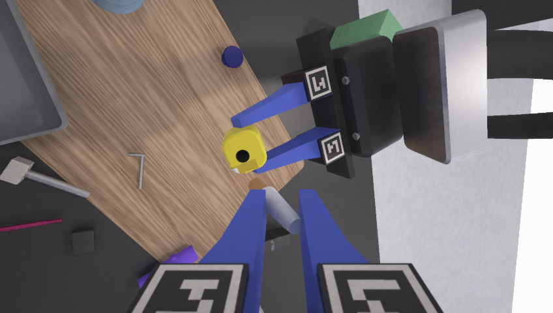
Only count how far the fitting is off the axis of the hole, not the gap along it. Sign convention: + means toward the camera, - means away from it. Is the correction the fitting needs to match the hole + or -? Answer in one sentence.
The correction is +.
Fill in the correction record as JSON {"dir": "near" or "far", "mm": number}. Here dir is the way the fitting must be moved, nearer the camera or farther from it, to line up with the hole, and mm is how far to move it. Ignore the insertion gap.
{"dir": "near", "mm": 0.9}
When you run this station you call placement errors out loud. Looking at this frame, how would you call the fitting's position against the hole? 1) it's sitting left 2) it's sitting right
2
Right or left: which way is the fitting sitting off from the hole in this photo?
right
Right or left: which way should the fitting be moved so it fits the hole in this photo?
left
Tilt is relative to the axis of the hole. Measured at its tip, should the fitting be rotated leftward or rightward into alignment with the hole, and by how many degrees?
Rightward, 22°
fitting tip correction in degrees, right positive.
22
